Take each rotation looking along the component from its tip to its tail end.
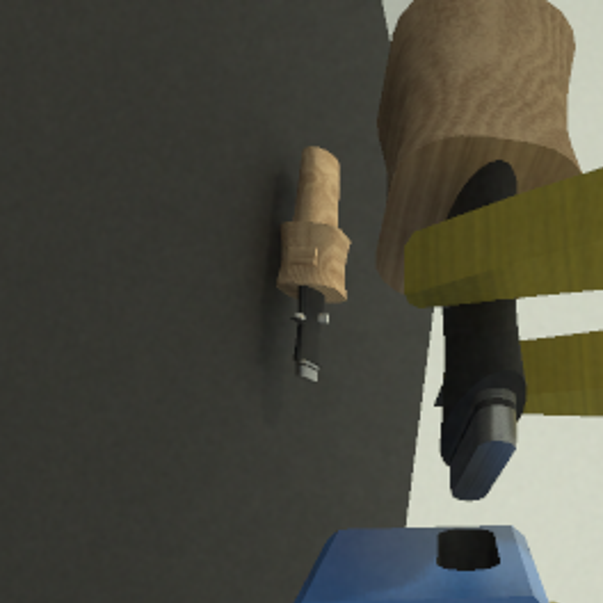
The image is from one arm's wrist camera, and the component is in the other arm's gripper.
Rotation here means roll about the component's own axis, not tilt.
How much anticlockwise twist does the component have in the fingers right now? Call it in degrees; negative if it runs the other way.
-23
